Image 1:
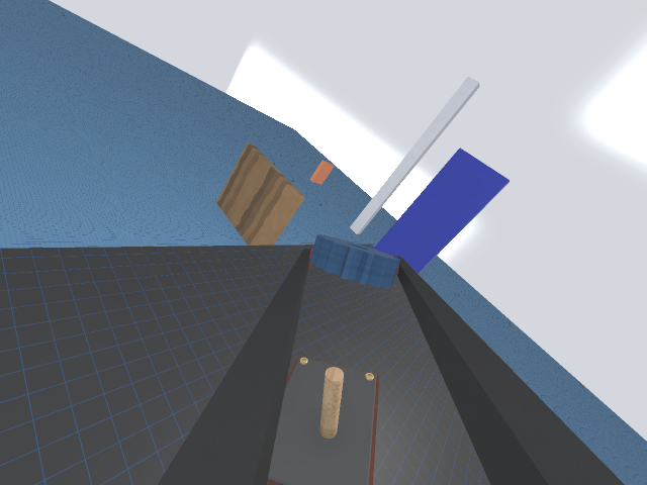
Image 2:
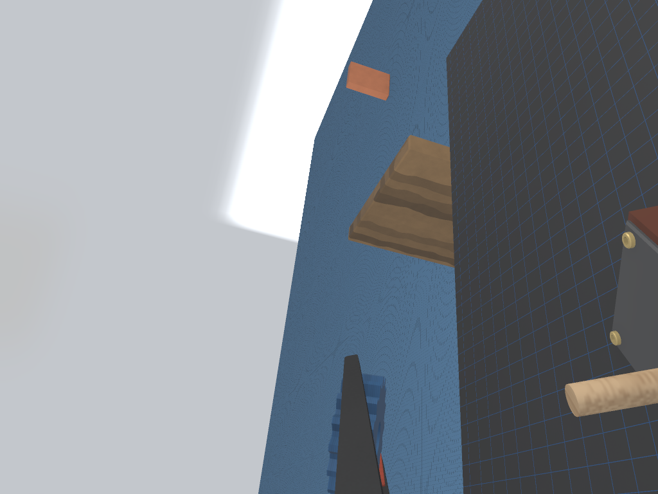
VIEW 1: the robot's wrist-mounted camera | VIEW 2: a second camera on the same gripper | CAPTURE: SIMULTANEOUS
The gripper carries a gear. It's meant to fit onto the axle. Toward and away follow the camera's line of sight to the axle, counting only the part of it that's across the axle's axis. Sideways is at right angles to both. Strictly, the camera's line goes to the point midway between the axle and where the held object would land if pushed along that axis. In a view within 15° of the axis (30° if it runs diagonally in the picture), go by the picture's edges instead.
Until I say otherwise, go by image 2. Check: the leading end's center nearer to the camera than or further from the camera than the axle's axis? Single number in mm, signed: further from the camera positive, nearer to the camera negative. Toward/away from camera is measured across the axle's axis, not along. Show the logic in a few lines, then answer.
Image 2: leading end at (378, 438), axle at (571, 400)
Image 1: leading end at (350, 272), axle at (334, 373)
Let g be the gap along the axis, d the offset away from image 2's camera, and s the offset downward in image 2
s ≈ 1.3 mm
In image 2 it looks 62.1 mm out along the axis: 0.96 g + 0.29 d = 62.1
In image 1 it looks 2.2 mm across the axis (right is positive): -0.74 d - 0.67 s = 2.2
Solving: g = 65.9 mm, d = -4.2 mm
Answer: -4.2

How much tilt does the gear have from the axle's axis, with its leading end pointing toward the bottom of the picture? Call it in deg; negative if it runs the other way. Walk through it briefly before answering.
Leading end at (378, 438)
10 mm back along its center line: (349, 433)
If it were straight, that would be at (349, 443)
The difference has a component of 9.6 px toward the top of the picture
At about 3.15 px/mm, that's 9.6 / 3.15 = 3.0 mm
Its tail end leans asin(3.0 / 10) = 17° that way, so its leading end points toward the bottom of the picture
Answer: 17

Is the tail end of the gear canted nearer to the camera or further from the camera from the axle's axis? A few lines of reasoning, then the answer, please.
If it were straight, the gear would be seen about 93° from end-on
It's seen about 95° from end-on
Its tail end leans 95 - 93 = 2° further from the camera, so its leading end points nearer to the camera
Answer: further

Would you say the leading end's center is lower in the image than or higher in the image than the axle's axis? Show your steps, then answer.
Leading end at (378, 438), axle at (571, 400)
Gap along the axis ≈ 66.2 mm
Pushed straight on, it lands at (577, 403)
Its miss has a component of 4.4 px toward the bottom of the picture
Scale that way ≈ 3.28 px/mm
Offset = 4.4 / 3.28 = 1.3 mm
Answer: lower
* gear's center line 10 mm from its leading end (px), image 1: (356, 252)
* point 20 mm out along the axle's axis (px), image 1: (337, 345)
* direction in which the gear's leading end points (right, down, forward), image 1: [-0.28, 0.96, 0.09]
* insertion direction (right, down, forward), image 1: [-0.07, 0.94, 0.32]
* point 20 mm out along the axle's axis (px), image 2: (512, 410)
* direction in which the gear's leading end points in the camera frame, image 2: [0.97, 0.08, -0.22]
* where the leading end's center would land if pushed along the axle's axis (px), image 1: (337, 379)
